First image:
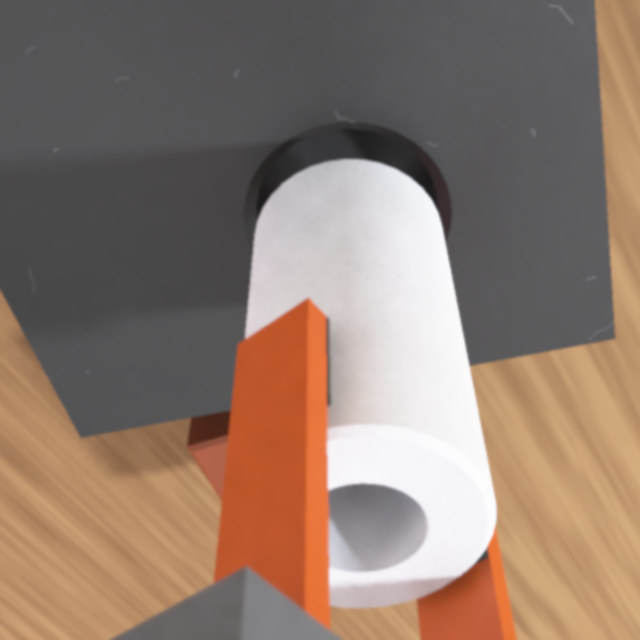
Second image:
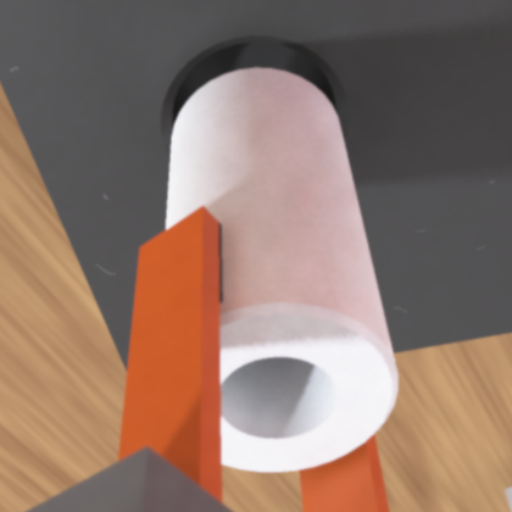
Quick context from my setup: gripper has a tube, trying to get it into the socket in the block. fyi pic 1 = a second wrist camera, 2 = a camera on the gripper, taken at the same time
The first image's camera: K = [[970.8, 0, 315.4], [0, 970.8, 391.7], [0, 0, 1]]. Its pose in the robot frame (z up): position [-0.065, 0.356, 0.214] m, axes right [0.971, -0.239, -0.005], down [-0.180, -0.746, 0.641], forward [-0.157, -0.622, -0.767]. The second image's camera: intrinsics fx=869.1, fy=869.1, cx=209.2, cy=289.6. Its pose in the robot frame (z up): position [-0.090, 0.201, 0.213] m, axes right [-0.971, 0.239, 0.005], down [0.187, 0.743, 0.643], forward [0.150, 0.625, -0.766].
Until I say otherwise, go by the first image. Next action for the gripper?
It's lined up and straight, so slide it straight in.
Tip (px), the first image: (348, 245)
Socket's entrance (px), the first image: (347, 220)
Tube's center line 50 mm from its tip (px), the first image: (359, 471)
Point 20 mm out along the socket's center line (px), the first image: (350, 289)
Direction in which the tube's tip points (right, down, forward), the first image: [0.00, -0.64, 0.77]
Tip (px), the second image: (256, 146)
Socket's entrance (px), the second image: (254, 125)
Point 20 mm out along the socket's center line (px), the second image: (260, 186)
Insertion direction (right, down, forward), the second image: [-0.01, -0.64, 0.77]
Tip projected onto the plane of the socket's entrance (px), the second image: (254, 124)
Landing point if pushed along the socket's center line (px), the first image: (347, 220)
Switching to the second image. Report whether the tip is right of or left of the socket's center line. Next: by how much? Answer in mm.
0.0 mm
